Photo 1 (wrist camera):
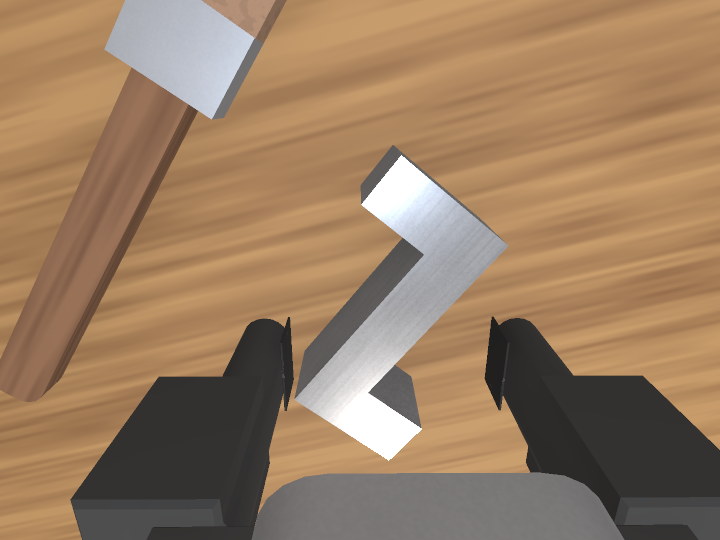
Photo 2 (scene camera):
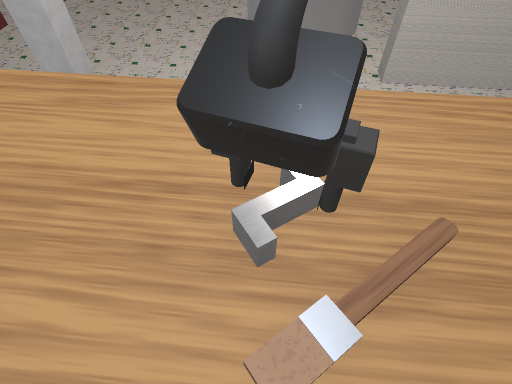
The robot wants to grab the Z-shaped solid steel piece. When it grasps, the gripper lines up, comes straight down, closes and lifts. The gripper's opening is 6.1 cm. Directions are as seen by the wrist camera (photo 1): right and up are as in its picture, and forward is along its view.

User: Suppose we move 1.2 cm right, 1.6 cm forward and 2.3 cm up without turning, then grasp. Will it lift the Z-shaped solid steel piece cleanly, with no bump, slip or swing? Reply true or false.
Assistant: true

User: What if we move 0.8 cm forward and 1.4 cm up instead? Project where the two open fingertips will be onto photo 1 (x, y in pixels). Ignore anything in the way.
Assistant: (295, 301) and (480, 300)

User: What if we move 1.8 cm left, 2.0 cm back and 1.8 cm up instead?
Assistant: (214, 292) and (442, 292)
